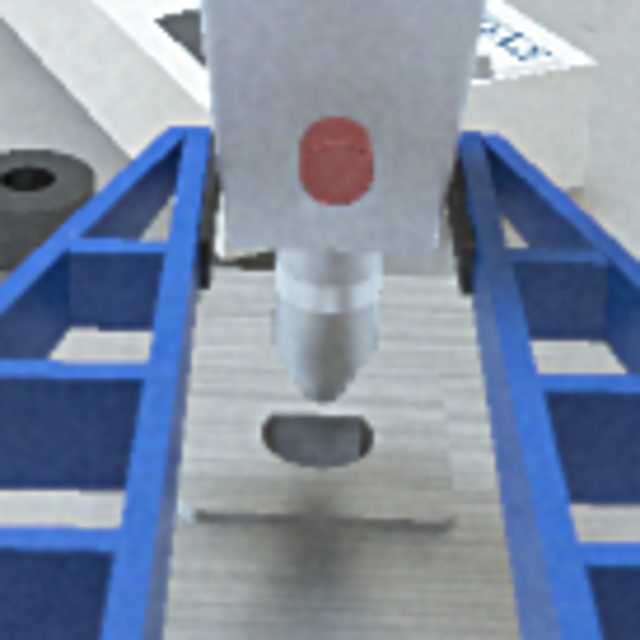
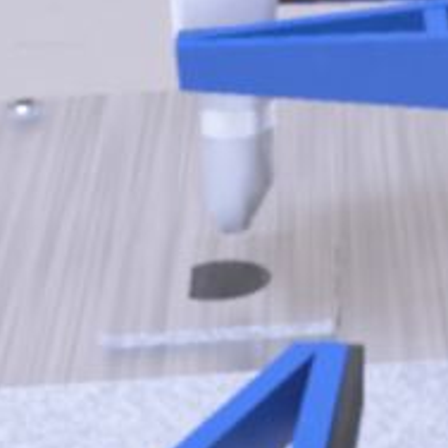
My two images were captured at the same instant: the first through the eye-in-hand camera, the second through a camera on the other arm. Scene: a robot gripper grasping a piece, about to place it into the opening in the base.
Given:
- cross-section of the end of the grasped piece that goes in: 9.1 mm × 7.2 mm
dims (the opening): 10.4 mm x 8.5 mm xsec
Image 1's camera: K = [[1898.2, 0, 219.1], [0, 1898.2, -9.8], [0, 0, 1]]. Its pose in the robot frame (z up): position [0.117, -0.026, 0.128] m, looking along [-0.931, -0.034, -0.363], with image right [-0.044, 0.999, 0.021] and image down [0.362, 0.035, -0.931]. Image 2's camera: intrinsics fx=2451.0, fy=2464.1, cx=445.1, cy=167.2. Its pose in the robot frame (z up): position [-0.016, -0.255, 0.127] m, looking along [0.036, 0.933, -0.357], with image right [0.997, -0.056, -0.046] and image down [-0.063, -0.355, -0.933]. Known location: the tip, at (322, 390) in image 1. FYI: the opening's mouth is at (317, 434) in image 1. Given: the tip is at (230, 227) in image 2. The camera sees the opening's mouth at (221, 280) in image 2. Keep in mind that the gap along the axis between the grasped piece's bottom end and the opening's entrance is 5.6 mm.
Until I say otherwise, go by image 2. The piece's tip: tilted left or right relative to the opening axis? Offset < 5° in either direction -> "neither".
neither

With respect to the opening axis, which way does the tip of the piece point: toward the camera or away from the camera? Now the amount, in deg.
0°

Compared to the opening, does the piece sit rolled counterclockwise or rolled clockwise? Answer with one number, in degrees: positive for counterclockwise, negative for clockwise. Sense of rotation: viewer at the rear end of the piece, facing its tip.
0
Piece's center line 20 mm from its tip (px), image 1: (331, 199)
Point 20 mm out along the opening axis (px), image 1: (326, 241)
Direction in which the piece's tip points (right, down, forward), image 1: [-0.01, 0.91, 0.42]
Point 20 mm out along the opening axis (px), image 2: (205, 96)
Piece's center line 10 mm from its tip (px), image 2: (229, 135)
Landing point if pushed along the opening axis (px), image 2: (234, 278)
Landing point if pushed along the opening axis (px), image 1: (320, 443)
